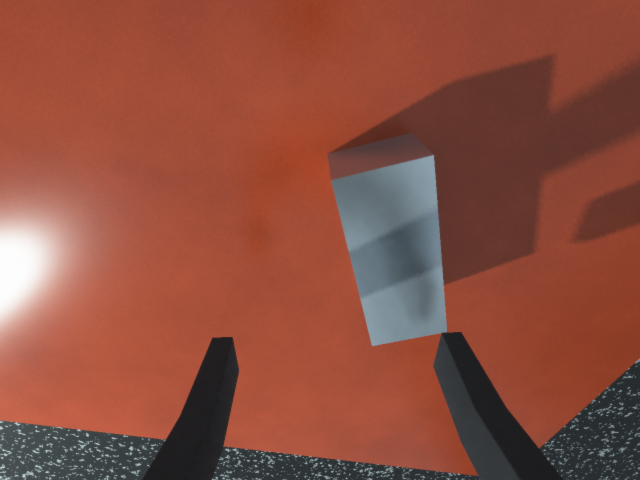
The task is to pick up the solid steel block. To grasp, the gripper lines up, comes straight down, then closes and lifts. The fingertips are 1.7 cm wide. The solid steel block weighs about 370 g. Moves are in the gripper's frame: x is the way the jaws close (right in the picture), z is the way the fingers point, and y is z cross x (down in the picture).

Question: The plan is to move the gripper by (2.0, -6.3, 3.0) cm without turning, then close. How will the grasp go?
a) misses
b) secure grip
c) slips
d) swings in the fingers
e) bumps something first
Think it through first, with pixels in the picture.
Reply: Open fingertips: (291, 140) and (504, 138)
Their height above the table: 0.5 cm
Way in: clear.
The fingers overlap it by 1.9 cm from their tips.
Width at the pads: 2.9 cm
Once gripped, the pads press on it head-on.
Weight: about 370 g
Center of mass: (390, 247), 3.3 cm horizontally from the middle of where it's gripped
The pads can hold that.
Answer: b

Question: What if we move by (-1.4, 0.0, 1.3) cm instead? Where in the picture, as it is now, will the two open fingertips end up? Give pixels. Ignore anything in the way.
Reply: (204, 327) and (388, 323)

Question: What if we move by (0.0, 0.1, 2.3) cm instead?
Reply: (248, 309) and (418, 305)

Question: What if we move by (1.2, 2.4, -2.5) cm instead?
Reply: (271, 472) and (488, 466)
